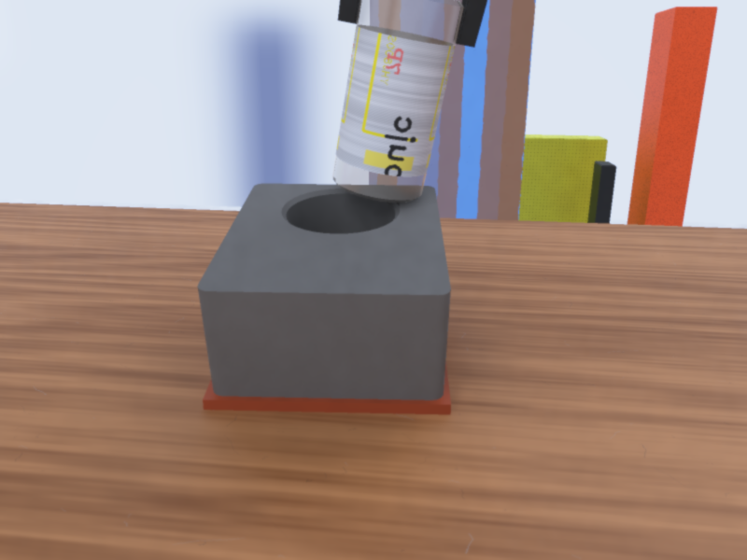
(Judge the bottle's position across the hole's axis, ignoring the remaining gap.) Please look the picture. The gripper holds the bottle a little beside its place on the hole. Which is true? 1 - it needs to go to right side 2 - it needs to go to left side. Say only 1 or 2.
2
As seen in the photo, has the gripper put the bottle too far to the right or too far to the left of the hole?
It has put it too far to the right.
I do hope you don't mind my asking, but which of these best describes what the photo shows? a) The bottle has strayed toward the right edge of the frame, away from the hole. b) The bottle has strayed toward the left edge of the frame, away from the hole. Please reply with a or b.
a
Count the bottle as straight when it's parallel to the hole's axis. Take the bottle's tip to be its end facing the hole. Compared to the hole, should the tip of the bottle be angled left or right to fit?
Right.
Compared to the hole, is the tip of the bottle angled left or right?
Left.
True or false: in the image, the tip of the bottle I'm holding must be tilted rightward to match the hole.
True
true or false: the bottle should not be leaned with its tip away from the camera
false
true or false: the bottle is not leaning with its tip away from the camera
true
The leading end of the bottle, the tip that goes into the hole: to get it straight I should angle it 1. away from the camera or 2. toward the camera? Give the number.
1
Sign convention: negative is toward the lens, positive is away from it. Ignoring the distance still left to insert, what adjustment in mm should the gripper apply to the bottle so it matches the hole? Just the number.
-18.1
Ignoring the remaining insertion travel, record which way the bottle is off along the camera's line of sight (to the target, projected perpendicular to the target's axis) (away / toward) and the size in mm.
Away, 18.1 mm
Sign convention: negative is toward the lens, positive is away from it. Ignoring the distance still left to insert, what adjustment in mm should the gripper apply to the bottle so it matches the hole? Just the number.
-18.1
